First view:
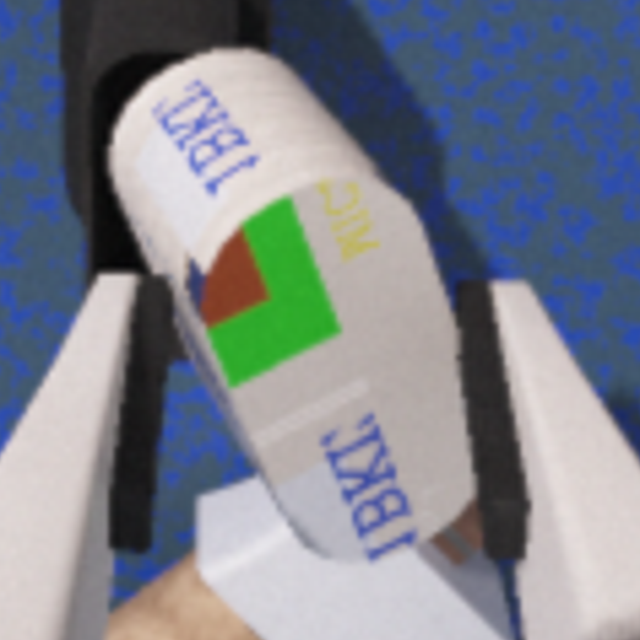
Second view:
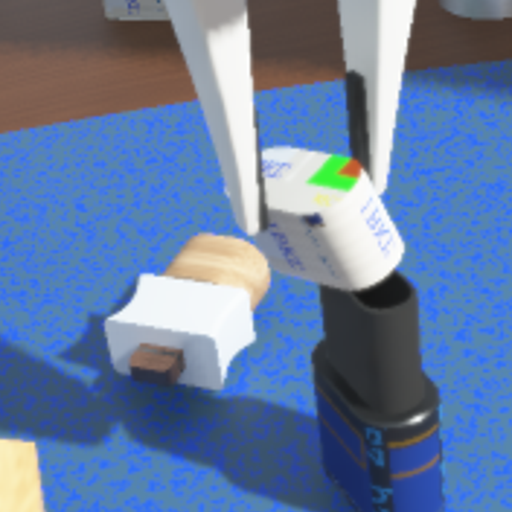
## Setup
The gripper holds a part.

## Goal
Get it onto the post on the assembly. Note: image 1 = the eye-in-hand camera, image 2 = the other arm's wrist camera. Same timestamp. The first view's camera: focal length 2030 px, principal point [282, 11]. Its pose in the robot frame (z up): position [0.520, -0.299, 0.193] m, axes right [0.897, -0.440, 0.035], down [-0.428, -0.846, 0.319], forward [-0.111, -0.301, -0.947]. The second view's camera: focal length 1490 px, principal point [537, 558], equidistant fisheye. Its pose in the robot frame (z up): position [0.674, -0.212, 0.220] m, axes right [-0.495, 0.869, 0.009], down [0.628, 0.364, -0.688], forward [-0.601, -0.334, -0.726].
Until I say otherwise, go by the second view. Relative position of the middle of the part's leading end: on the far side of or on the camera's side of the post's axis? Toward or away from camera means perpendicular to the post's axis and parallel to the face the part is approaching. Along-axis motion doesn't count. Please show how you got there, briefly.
The second view: leading end at [335, 254], post at [365, 274]
The first view: leading end at [249, 233], post at [160, 202]
Let g be the gap along the axis, d the offset away from the second view's camera, and s the offset to the right in the second view
s ≈ -5.4 mm
In the second view it looks 4.1 mm out along the axis: 0.82 g + 0.58 d + 0.01 s = 4.1
In the first view it looks 1.9 mm out along the axis: 0.41 g + 0.85 d - 0.34 s = 1.9
Solving: g = 7.6 mm, d = -3.6 mm
Answer: camera's side
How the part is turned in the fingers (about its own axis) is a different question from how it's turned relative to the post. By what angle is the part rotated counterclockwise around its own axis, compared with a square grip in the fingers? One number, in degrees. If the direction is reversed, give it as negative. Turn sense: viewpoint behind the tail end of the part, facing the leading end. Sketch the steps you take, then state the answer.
Across its leading end, its midline runs from [311, 282] to [359, 228]
Square in the fingers, that would run from [303, 278] to [367, 231]
So it's rolled about 20° counterclockwise
Answer: 20
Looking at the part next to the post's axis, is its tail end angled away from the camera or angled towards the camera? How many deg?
towards, 3 deg
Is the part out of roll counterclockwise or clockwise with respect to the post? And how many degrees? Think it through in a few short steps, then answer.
Across its leading end, its midline runs from [311, 282] to [359, 228]
Matched to the post, that would run from [303, 278] to [367, 231]
So it's rolled about 20° counterclockwise
Answer: counterclockwise, 20 deg
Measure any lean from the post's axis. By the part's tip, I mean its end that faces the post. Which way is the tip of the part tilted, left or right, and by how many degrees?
Right, 20 degrees
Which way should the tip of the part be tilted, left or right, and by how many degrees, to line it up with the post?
Left, 20 degrees
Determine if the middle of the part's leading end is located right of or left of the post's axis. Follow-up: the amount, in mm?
left, 5.4 mm
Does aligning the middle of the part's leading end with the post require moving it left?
no
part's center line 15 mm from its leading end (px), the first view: [330, 346]
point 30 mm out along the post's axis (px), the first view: [149, 405]
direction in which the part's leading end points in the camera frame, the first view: [-0.36, -0.39, 0.85]
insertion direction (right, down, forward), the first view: [-0.03, -0.32, 0.95]
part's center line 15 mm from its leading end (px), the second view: [301, 195]
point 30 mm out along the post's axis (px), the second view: [355, 138]
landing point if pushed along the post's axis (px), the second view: [338, 288]
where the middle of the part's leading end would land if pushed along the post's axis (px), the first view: [247, 189]
